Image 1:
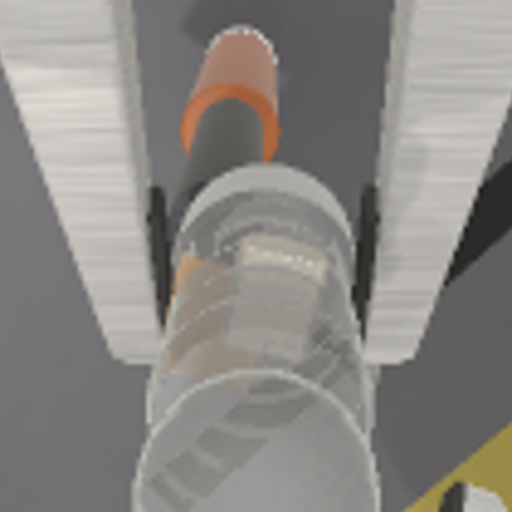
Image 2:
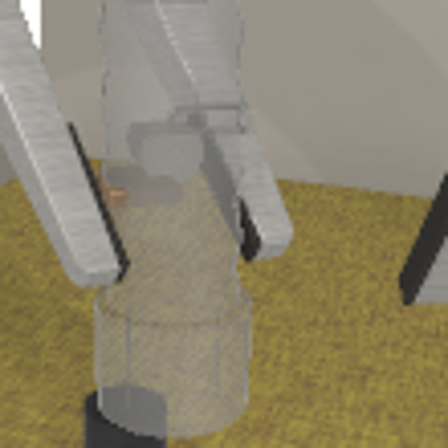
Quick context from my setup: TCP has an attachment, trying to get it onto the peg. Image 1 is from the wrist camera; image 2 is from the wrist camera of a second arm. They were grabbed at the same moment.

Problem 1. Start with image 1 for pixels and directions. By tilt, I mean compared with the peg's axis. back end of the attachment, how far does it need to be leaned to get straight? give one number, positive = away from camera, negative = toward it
+2.0°
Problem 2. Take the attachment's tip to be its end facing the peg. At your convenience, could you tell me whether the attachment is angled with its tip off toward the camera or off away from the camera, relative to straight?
Away
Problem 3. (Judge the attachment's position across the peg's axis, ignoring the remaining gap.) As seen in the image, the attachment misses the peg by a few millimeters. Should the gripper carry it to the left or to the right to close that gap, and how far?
To the left, 6 mm
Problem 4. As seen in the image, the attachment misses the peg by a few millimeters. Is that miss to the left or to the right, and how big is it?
To the right, 6 mm
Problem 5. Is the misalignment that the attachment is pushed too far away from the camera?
Yes
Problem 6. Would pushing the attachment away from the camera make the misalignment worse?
Yes
